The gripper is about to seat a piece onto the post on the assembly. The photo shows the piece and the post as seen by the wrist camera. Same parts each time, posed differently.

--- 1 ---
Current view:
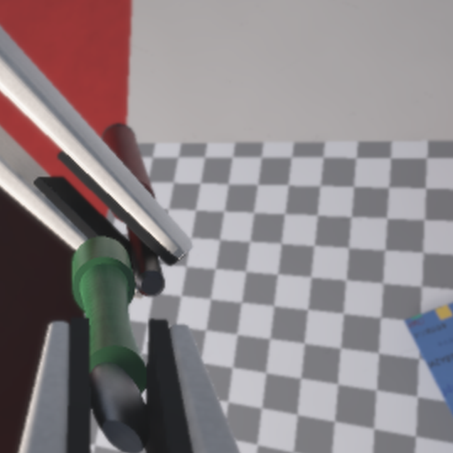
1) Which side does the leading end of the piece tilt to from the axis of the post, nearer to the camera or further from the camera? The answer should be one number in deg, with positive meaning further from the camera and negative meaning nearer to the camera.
3

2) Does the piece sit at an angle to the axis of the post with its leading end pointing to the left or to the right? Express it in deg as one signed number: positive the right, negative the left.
-1

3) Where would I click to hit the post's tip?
(151, 285)

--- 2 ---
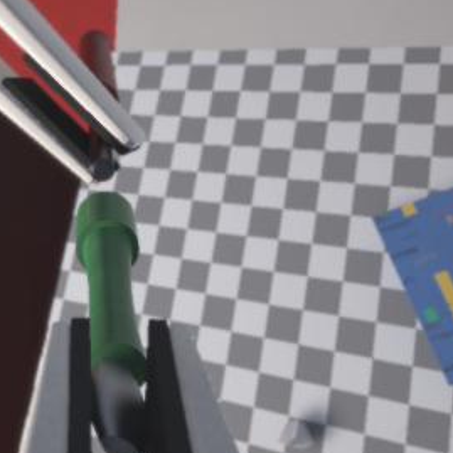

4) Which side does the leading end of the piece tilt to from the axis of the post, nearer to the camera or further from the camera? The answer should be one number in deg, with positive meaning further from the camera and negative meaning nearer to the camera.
0

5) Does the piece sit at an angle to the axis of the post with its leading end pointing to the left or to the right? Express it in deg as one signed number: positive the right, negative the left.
0

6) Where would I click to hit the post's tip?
(102, 171)

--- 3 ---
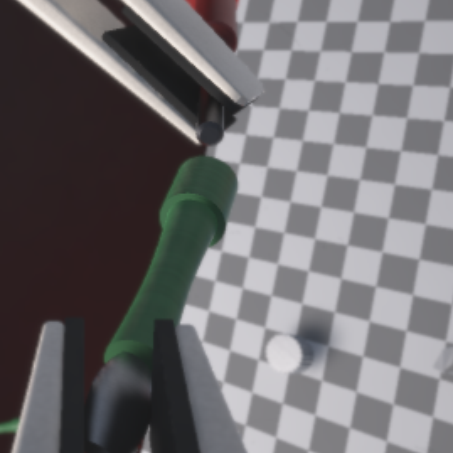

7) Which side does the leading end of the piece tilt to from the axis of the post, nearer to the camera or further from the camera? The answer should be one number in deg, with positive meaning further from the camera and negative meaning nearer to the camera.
-1

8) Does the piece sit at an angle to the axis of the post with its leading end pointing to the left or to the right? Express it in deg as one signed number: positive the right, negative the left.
10

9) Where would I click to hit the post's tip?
(209, 135)

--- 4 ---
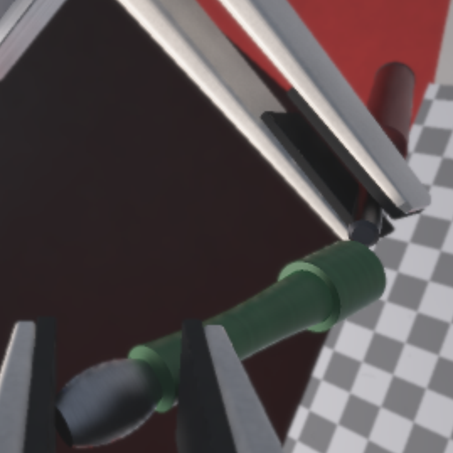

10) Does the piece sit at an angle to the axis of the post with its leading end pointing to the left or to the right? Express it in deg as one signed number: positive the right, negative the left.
26

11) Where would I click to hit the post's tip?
(363, 235)

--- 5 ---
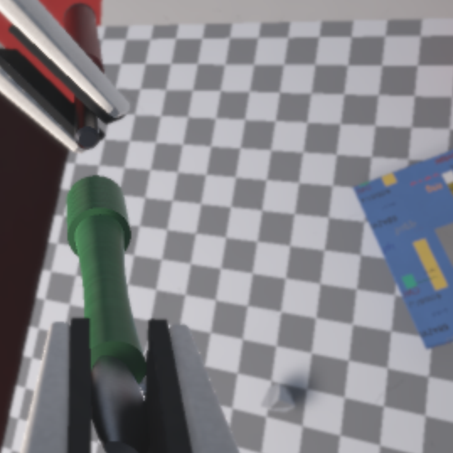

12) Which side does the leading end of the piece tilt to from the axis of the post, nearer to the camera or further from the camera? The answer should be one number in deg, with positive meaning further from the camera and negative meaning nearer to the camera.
-2

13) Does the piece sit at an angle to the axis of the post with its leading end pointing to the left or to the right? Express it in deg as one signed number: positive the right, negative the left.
-1

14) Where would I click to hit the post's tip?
(87, 139)

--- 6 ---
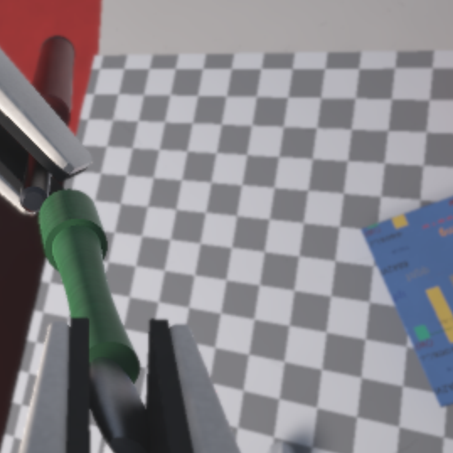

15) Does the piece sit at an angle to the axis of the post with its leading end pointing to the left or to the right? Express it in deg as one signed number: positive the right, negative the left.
-7

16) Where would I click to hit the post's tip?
(33, 201)
